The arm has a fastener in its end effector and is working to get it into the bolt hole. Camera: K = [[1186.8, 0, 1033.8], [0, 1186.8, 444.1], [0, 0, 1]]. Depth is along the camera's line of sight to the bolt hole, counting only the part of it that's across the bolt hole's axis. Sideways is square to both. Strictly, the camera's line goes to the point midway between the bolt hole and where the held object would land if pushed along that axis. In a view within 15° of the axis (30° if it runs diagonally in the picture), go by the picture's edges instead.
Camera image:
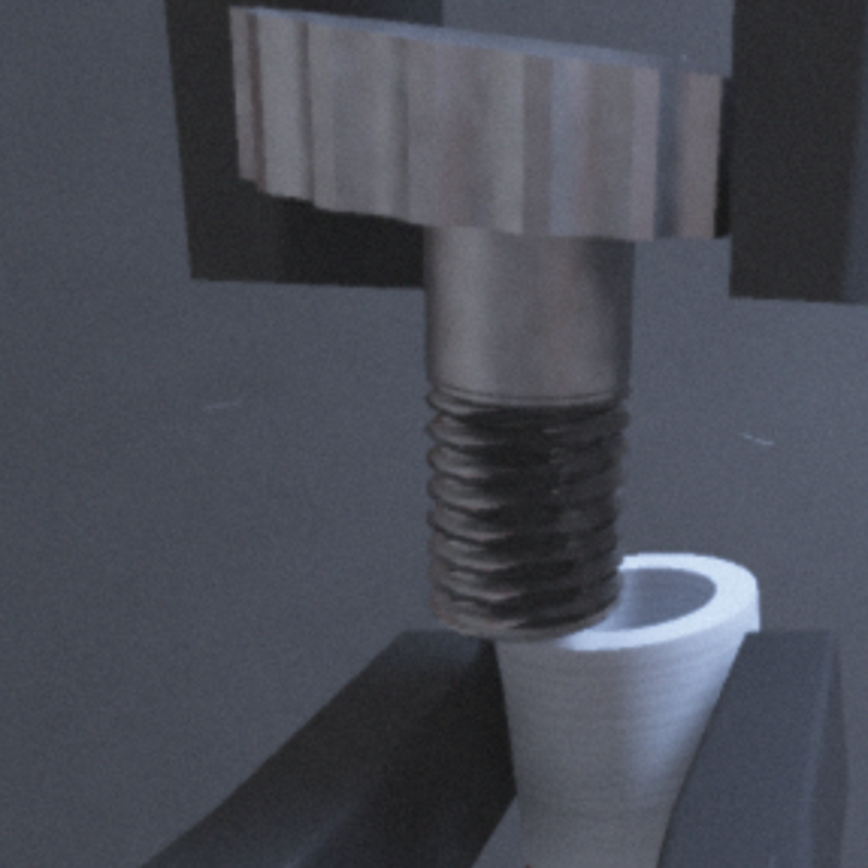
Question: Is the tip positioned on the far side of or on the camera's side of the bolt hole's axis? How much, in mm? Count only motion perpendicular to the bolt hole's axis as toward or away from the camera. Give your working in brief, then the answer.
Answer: Tip at [528, 603], bolt hole at [629, 597]
Gap along the axis ≈ 5.6 mm
Pushed straight in, it lands at [535, 662]
Its miss has a component of 50.5 px towards the camera
Scale that way ≈ 3.99 px/mm
Offset = 50.5 / 3.99 = 12.7 mm
So: 12.7 mm to the camera's side

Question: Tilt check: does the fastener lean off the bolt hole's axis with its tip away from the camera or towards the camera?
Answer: Away

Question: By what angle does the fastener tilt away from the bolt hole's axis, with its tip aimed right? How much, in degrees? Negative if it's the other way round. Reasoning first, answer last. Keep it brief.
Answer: Tip at [528, 603]
30 mm back along its center line: [532, 263]
If it were straight, that would be at [488, 258]
The difference has a component of 44.6 px right
At about 13.51 px/mm, that's 44.6 / 13.51 = 3.3 mm
Its tail end leans asin(3.3 / 30) = 6° that way, so its tip points left
So: -6

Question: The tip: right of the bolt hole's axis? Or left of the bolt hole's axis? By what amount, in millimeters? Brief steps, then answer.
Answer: Tip at [528, 603], bolt hole at [629, 597]
Gap along the axis ≈ 5.6 mm
Pushed straight in, it lands at [535, 662]
Its miss has a component of 100.2 px left
Scale that way ≈ 11.33 px/mm
Offset = 100.2 / 11.33 = 8.8 mm
So: 8.8 mm left
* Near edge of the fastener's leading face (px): [528, 642]
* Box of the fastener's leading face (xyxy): [436, 569, 616, 642]
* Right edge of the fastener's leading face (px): [616, 599]
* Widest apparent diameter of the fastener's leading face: 180 px
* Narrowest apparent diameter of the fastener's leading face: 73 px
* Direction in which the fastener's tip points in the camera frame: [-0.14, 0.95, 0.29]
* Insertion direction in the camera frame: [0.00, 0.97, 0.26]
